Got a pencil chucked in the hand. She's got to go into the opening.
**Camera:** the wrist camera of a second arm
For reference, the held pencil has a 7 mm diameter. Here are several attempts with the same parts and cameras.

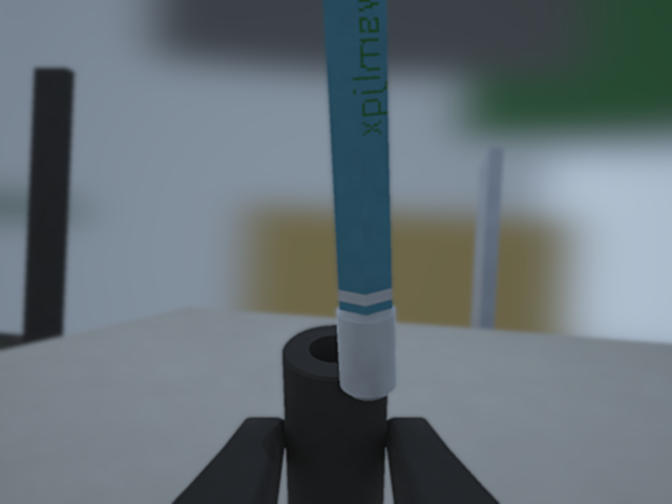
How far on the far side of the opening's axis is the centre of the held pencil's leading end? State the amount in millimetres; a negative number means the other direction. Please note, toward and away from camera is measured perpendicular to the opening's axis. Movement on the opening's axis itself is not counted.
-10.2
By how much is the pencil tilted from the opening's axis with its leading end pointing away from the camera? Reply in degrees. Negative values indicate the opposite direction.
-2
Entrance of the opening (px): [335, 348]
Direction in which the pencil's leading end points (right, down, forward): [0.05, 0.95, 0.32]
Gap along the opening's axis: 0.3 mm

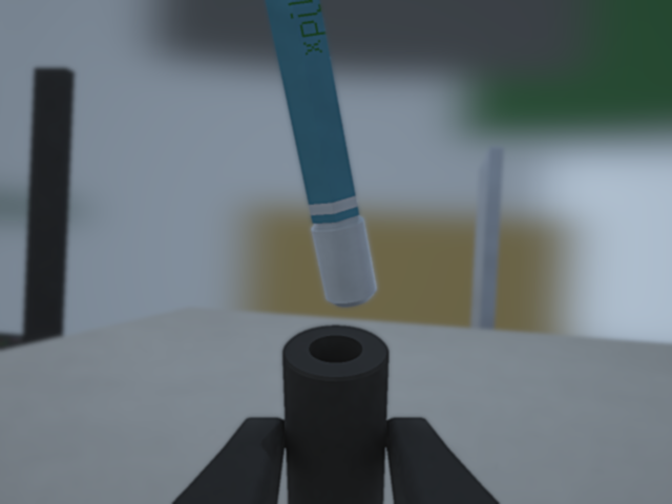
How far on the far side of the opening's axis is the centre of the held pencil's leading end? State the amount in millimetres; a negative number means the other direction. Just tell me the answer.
-1.3
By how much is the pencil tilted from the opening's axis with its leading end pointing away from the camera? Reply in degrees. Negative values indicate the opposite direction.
-4
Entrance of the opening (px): [335, 348]
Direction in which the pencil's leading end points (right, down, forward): [0.19, 0.94, 0.27]
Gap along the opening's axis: 8.2 mm

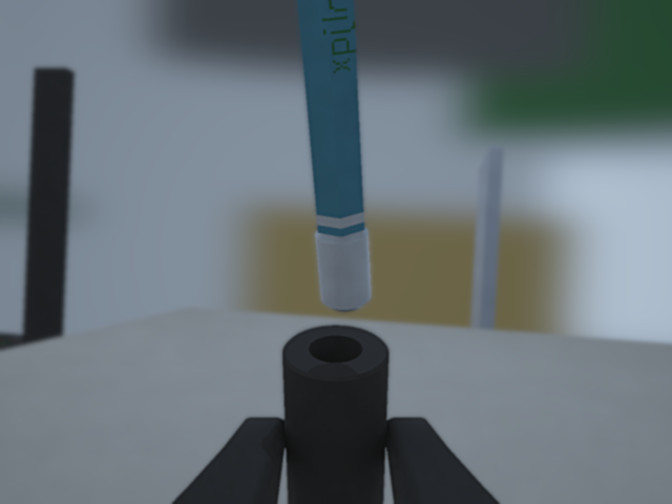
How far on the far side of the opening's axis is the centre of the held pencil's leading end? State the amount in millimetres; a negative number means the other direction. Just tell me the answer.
1.5
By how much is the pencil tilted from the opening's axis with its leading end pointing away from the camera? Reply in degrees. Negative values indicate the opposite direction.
5
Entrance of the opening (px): [335, 348]
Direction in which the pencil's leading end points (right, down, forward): [0.07, 0.90, 0.43]
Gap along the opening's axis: 6.5 mm

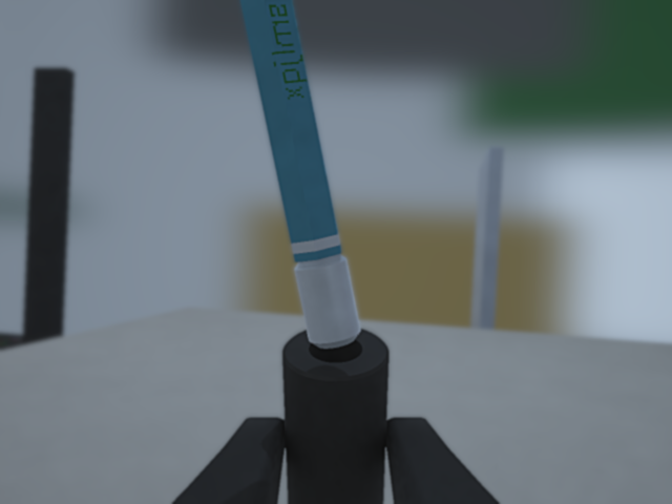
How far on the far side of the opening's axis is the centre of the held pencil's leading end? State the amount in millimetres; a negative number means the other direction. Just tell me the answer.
-4.1
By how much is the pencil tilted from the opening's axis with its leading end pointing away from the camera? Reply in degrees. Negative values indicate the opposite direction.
-13
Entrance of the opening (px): [335, 348]
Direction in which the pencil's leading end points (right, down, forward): [0.19, 0.97, 0.12]
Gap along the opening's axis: 3.4 mm

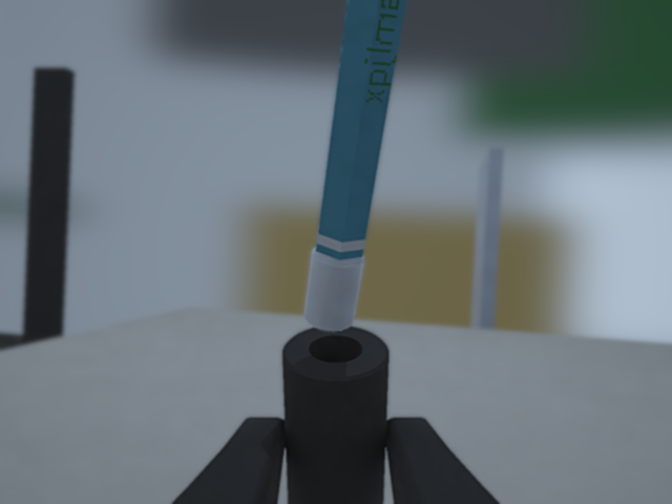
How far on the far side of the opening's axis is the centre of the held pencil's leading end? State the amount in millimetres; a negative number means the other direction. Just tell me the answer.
0.7
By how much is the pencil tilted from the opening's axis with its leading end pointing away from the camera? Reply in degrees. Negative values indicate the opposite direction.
5
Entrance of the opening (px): [335, 348]
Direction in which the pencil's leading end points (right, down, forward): [-0.13, 0.89, 0.43]
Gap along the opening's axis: 3.7 mm
